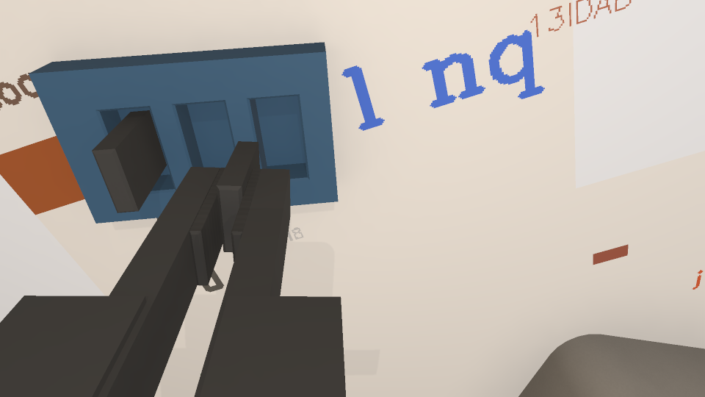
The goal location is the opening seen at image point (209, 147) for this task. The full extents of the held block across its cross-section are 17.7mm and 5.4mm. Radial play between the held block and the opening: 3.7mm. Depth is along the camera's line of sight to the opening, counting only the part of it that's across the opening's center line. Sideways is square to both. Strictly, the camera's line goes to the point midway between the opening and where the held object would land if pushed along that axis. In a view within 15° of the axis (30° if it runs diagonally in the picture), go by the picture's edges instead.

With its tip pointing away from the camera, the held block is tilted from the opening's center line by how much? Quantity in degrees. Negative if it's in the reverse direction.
2

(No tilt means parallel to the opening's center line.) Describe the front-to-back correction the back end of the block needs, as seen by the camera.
Leaning away from the camera

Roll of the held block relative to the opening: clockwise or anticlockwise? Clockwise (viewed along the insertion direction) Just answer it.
Clockwise

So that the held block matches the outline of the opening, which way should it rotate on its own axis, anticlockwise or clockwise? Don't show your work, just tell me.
Anticlockwise

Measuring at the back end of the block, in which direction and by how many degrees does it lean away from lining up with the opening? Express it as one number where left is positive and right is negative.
+3°

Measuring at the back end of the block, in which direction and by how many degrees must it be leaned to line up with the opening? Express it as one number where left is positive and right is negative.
-3°
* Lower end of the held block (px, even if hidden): [250, 170]
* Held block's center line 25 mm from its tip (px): [233, 216]
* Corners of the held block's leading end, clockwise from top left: [241, 142], [256, 143], [259, 195], [245, 195]
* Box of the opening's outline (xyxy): [174, 102, 241, 188]
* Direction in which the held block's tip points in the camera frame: [-0.05, -0.48, 0.87]
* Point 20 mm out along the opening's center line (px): [193, 182]
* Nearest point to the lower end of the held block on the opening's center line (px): [206, 154]
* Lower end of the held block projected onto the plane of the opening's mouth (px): [252, 162]
